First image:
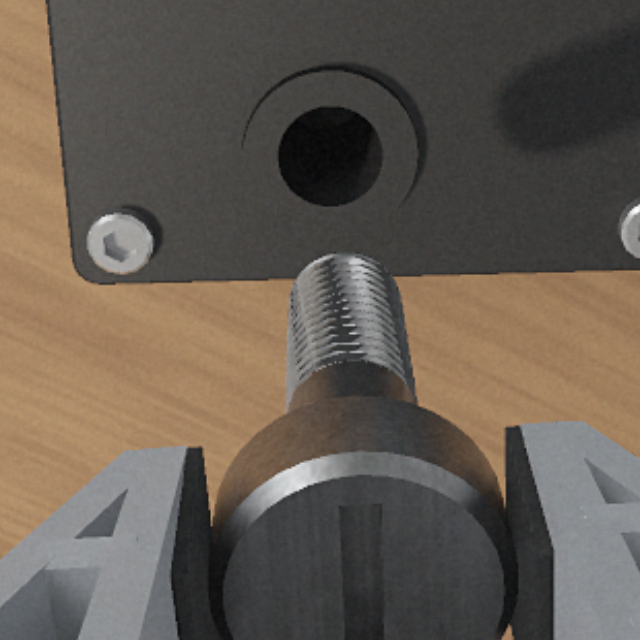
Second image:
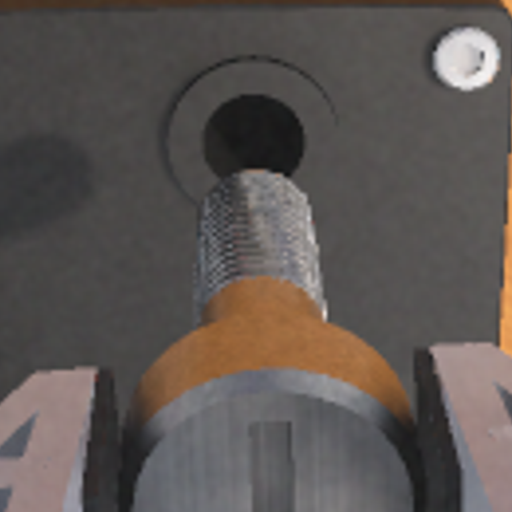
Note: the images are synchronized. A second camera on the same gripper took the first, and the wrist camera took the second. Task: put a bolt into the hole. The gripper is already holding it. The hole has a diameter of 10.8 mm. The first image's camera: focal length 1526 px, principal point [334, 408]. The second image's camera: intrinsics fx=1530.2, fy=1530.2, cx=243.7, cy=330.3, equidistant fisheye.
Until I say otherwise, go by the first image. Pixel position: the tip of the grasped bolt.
[344, 302]
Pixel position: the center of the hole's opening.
[330, 157]
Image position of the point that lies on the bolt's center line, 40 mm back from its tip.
[360, 551]
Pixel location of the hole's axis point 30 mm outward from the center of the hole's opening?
[343, 274]
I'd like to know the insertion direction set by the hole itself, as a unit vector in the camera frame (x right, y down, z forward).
[-0.04, -0.48, 0.88]
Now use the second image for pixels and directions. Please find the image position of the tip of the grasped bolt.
[254, 220]
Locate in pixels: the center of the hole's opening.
[253, 143]
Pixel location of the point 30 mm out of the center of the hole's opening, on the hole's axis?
[255, 254]
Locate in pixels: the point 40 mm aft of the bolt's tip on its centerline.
[270, 468]
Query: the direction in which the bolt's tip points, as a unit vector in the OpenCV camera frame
[-0.02, -0.46, 0.89]
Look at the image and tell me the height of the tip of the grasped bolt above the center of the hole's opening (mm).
29.3 mm
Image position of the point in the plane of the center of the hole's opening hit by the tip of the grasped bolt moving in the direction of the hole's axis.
[252, 116]
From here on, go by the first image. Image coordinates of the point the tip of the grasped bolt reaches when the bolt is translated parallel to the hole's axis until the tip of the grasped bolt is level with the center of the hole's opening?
[331, 183]
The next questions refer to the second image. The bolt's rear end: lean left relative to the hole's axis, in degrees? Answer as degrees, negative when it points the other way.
-1
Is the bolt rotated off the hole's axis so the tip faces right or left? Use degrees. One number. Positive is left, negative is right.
1
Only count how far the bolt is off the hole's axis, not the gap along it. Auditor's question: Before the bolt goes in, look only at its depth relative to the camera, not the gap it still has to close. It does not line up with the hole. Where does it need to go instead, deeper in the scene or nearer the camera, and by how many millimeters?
Deeper in the scene, 2.9 mm
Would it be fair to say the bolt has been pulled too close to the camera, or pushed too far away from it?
pulled
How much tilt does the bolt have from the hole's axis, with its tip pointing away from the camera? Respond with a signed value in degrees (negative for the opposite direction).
-1
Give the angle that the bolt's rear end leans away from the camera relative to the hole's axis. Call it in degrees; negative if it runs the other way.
1
